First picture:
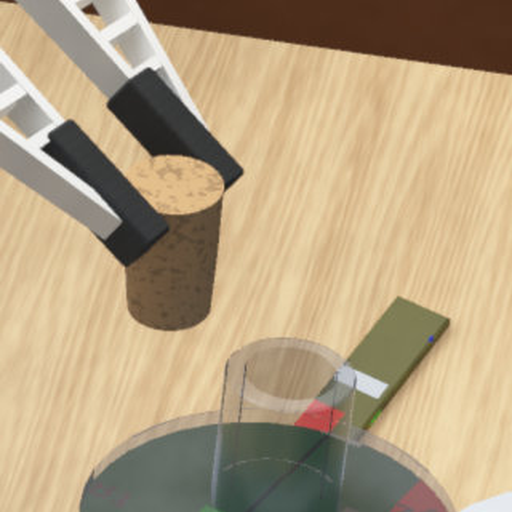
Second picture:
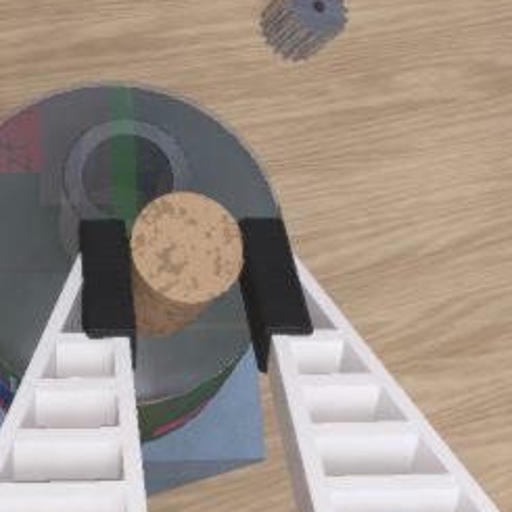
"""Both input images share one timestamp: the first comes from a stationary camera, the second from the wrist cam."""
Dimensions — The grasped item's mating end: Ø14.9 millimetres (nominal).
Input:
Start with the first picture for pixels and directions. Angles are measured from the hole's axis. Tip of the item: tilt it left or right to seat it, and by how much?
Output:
Left by 3°
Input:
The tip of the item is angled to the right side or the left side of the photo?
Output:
It is angled to the right side.
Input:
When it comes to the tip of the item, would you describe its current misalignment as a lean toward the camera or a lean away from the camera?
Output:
Away
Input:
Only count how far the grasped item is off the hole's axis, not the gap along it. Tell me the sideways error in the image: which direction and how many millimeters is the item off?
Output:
Left, 21 mm
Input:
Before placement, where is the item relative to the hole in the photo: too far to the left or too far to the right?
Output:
It's too far to the left.
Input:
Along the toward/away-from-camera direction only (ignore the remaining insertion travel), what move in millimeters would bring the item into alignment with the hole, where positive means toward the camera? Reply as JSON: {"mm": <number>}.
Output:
{"mm": 8}
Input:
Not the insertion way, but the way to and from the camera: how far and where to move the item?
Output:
8 mm closer to the camera
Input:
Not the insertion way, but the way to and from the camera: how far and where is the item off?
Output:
8 mm too far from the camera
